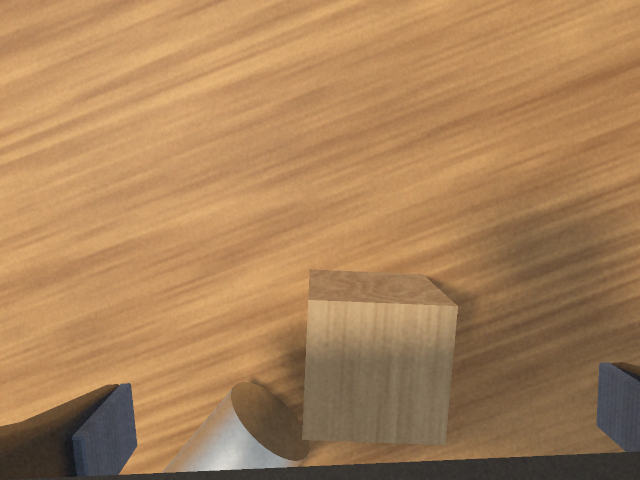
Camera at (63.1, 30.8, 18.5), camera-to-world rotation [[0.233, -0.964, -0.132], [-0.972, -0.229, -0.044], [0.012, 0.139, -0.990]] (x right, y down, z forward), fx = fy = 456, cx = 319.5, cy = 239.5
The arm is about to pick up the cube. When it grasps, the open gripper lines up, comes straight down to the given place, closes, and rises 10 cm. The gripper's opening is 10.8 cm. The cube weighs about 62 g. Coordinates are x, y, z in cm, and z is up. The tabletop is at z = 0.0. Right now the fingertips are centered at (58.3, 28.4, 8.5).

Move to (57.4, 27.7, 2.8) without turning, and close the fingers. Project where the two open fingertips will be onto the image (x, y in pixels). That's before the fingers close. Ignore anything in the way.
(210, 359) and (510, 346)

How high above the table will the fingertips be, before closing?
2.8 cm

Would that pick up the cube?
Yes.

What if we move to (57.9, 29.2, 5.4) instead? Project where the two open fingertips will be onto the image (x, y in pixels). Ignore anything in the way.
(145, 365) and (504, 349)

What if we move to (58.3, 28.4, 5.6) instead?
(172, 364) and (537, 348)

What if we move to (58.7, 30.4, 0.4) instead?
(164, 291) and (431, 279)

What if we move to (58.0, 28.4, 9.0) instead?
(123, 437) and (608, 415)

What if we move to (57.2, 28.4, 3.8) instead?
(181, 372) and (500, 358)

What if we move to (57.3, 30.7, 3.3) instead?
(121, 347) and (433, 334)

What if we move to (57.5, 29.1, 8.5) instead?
(97, 436) and (556, 416)
